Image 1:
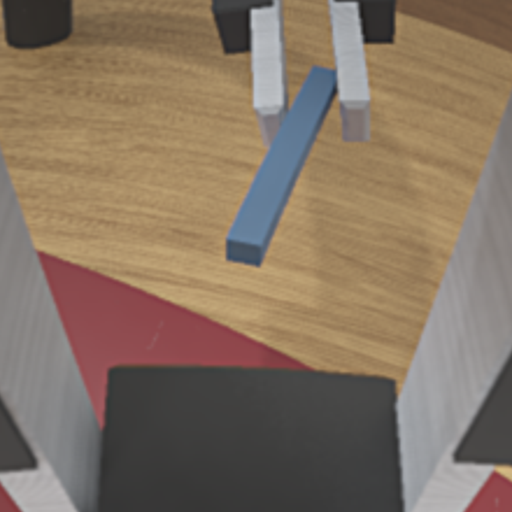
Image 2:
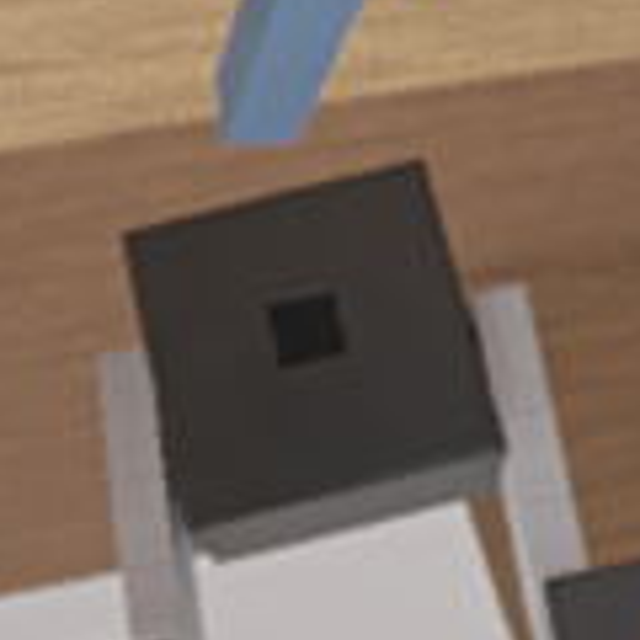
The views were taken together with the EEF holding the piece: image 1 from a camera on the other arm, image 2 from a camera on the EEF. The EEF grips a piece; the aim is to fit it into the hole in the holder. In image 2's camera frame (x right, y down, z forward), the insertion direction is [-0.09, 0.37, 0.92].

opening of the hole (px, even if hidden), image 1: x=243, y=425
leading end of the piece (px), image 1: x=243, y=253
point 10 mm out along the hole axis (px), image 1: x=243, y=377
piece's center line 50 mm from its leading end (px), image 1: x=300, y=128
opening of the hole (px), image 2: x=306, y=327
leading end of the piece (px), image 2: x=255, y=109
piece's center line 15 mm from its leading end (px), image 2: x=283, y=38
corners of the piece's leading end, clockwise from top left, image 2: x=214, y=76, x=287, y=74, x=297, y=142, x=222, y=145
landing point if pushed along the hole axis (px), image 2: x=291, y=260
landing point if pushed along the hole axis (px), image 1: x=240, y=446

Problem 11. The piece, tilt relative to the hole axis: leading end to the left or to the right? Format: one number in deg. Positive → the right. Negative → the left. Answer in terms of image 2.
-16

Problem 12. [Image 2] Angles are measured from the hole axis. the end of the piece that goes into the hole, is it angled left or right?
left

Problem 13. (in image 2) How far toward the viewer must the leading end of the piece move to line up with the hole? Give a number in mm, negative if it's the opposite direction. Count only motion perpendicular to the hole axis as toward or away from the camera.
9.6

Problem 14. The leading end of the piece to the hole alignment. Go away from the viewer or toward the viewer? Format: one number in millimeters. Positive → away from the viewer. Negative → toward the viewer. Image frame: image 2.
-9.6

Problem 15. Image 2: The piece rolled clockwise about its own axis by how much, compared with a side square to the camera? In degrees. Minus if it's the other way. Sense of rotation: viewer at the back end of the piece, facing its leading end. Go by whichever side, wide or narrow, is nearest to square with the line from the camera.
-26

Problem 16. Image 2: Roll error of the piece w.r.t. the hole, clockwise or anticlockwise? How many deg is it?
clockwise, 5 degrees

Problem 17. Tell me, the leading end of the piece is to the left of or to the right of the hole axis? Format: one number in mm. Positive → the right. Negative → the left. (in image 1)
-0.4
